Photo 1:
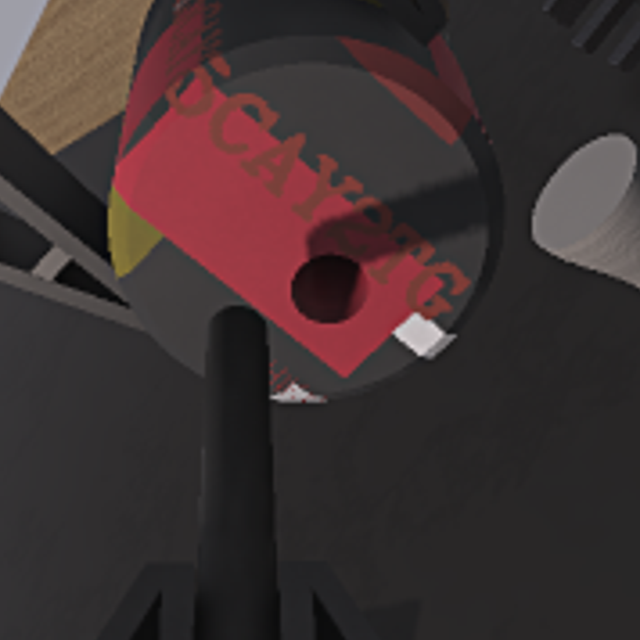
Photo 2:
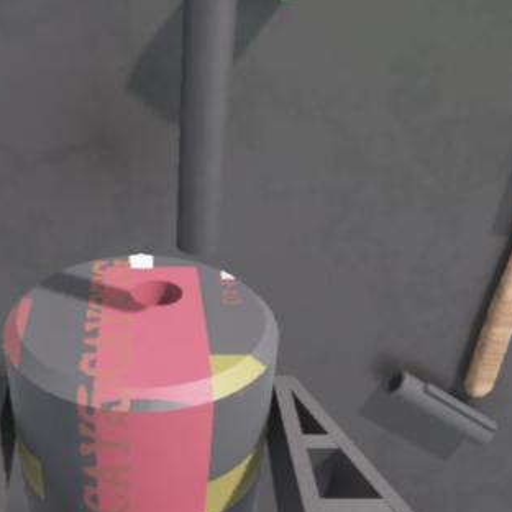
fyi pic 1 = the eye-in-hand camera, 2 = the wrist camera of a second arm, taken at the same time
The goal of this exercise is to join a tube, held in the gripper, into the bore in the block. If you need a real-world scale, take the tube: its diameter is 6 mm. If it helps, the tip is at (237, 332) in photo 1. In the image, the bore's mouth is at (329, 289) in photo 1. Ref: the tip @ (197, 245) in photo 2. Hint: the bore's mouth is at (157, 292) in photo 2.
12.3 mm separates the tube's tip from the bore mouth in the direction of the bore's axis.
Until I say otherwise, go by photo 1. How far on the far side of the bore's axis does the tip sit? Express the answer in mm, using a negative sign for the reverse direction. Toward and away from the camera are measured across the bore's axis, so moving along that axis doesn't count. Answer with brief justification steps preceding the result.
Photo 1: tip at (237, 332), bore at (329, 289)
Photo 2: tip at (197, 245), bore at (157, 292)
Let g be the gap along the axis, d the offset away from photo 1's camera, and s the offset to the right in photo 1
s ≈ -9.6 mm
In photo 1 it looks 3.1 mm out along the axis: 0.46 g + 0.89 d + 0.06 s = 3.1
In photo 2 it looks 6.6 mm out along the axis: 0.87 g + 0.37 d + 0.34 s = 6.6
Solving: g = 12.3 mm, d = -2.2 mm
So: -2.2

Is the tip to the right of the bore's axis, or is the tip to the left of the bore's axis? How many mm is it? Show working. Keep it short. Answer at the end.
Tip at (237, 332), bore at (329, 289)
Gap along the axis ≈ 12.3 mm
Pushed straight in, it lands at (237, 276)
Its miss has a component of 91.3 px to the left
Scale that way ≈ 9.51 px/mm
Offset = 91.3 / 9.51 = 9.6 mm
So: 9.6 mm left
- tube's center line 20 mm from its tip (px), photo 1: (237, 444)
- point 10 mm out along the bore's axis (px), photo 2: (158, 235)
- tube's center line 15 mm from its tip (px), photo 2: (203, 138)
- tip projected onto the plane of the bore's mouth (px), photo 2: (194, 321)

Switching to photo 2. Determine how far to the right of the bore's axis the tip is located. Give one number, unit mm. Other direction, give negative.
5.8

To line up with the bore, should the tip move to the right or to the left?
left
